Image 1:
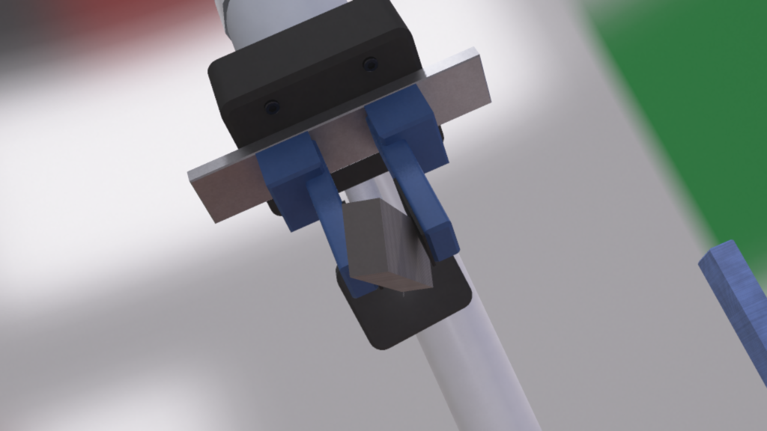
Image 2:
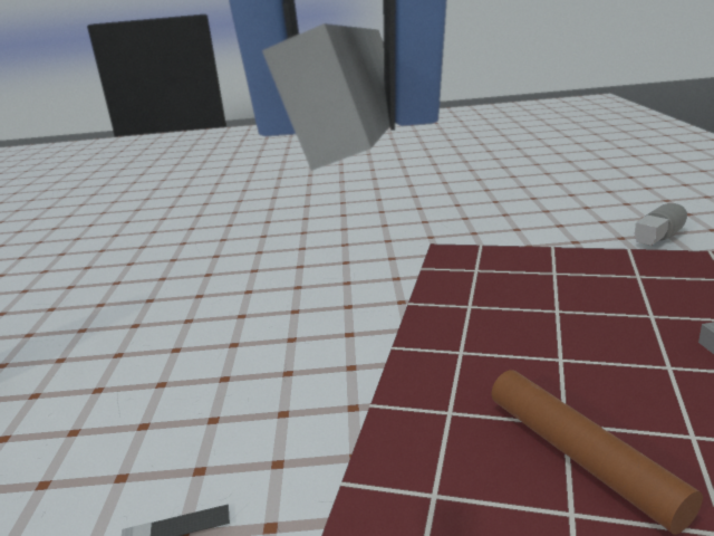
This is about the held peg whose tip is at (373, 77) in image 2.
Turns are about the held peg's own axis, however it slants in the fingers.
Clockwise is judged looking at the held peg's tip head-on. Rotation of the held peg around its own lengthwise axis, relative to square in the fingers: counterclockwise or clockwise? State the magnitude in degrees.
17° clockwise

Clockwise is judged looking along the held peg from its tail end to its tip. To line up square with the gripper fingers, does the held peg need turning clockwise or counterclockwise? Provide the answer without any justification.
clockwise
